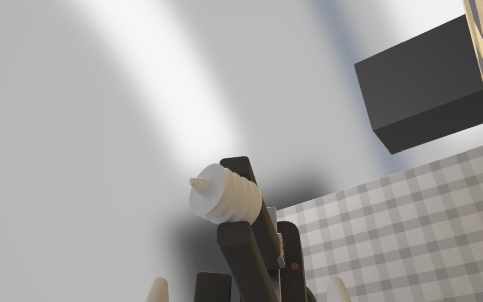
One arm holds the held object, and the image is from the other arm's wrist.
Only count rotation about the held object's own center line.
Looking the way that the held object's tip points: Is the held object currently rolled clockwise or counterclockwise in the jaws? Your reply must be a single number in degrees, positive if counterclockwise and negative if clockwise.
-17
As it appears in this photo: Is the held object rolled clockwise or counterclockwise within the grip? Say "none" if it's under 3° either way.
counterclockwise
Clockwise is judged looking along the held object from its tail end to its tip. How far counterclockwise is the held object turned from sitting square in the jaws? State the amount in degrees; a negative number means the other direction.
-17
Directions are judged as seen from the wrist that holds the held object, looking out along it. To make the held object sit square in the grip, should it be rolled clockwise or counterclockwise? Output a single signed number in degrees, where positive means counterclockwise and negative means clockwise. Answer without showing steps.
+17
